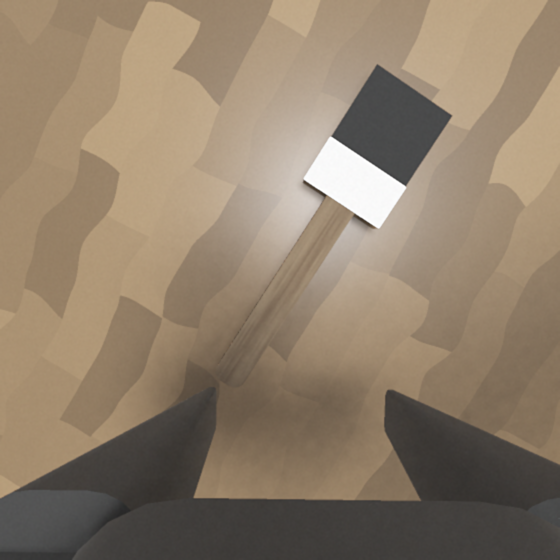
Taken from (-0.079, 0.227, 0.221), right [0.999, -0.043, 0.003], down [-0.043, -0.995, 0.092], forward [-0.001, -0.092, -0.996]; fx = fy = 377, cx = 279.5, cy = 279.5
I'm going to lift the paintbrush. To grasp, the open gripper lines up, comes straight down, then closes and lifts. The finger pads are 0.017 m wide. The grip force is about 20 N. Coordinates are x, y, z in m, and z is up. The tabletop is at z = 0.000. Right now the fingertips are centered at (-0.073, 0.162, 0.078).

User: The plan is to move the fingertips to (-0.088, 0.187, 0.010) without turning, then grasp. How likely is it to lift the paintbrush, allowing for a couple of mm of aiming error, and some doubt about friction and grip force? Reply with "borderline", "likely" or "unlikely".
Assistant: borderline

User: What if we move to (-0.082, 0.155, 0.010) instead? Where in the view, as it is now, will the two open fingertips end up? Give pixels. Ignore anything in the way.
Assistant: (220, 370) and (336, 371)

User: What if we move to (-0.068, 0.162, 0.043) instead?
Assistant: (239, 376) and (376, 378)

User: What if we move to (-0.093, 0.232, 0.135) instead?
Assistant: (70, 223) and (362, 227)

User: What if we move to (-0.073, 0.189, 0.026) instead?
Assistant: (229, 316) and (356, 318)

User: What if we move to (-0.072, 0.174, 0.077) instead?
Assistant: (219, 378) and (387, 381)

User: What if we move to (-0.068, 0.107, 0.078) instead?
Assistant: (238, 538) and (400, 540)

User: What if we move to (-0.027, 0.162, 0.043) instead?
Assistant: (324, 372) and (461, 374)
